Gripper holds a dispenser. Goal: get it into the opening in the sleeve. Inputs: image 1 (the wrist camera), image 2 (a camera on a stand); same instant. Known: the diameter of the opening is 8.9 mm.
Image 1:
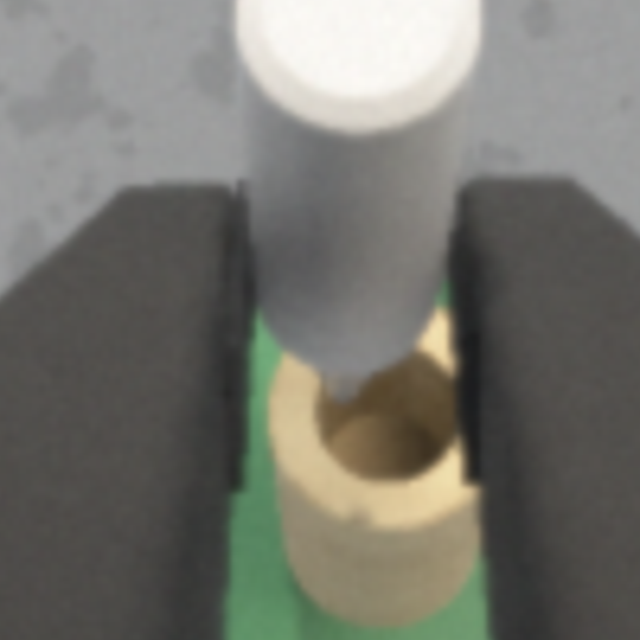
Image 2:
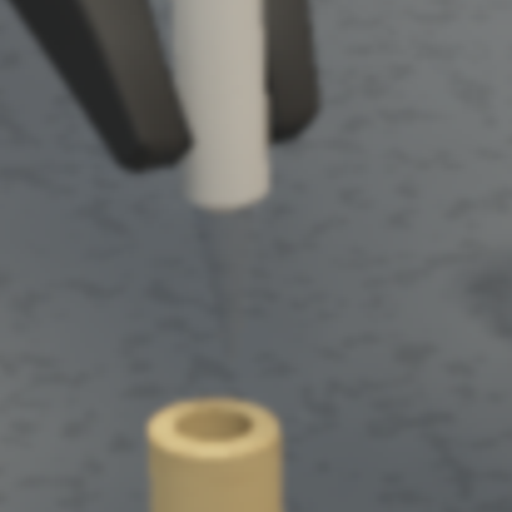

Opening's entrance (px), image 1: (387, 411)
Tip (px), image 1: (342, 389)
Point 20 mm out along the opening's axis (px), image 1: (392, 326)
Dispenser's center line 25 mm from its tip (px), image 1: (348, 258)
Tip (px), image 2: (231, 357)
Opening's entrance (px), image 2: (213, 425)
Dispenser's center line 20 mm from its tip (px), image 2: (224, 193)
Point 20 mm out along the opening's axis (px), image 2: (207, 261)
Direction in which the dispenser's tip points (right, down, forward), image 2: [0.11, 0.93, 0.35]
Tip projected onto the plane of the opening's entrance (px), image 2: (233, 419)
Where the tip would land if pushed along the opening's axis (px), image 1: (342, 419)
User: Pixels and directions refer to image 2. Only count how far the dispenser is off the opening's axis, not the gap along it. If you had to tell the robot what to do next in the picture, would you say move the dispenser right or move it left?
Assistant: I'd say move it left.
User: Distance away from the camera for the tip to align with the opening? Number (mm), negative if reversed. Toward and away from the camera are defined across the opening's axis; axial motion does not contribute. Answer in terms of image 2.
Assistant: -1.6
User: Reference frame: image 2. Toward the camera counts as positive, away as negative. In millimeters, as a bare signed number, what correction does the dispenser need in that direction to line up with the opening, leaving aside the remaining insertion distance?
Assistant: 1.6
